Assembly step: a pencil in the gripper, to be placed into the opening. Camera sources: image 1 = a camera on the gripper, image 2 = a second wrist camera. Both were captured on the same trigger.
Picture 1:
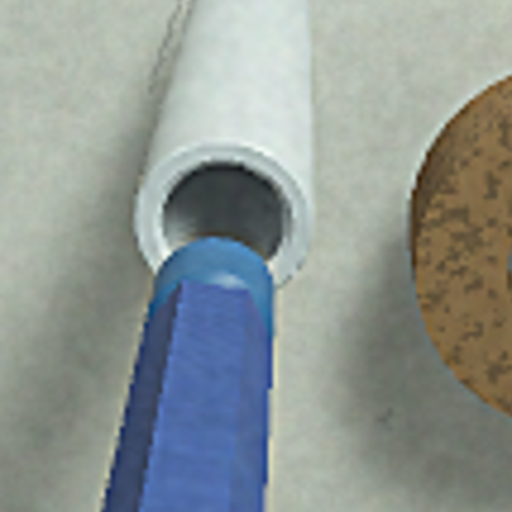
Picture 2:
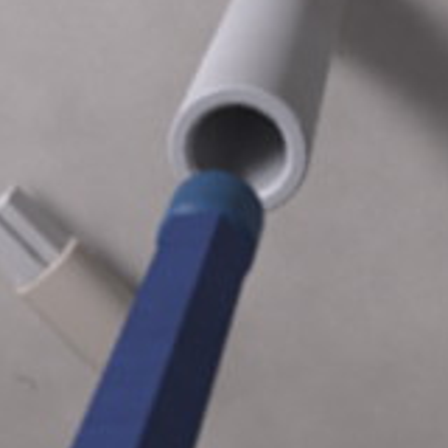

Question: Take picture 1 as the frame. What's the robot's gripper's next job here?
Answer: It's lined up and straight, so guide it straight in.
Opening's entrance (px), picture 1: x=223, y=225
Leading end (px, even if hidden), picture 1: x=214, y=290
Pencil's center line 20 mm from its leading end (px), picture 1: x=200, y=396
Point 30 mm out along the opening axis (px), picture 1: x=205, y=366
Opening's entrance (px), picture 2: x=238, y=152
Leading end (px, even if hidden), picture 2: x=218, y=210
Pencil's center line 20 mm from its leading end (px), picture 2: x=184, y=306
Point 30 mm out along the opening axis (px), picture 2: x=195, y=278
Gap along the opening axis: 15.3 mm
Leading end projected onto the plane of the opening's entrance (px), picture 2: x=238, y=153
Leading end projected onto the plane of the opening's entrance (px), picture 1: x=223, y=225
